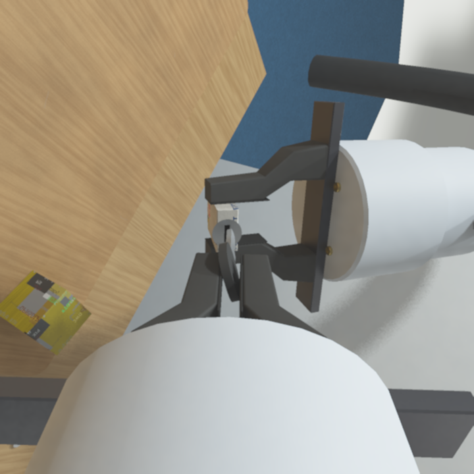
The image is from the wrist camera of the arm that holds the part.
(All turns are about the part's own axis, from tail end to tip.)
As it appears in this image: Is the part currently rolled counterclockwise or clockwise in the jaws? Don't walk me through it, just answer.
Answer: counterclockwise
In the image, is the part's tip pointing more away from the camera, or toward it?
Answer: away
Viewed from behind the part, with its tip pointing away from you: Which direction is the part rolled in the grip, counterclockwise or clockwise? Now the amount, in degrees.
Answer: counterclockwise, 17 deg
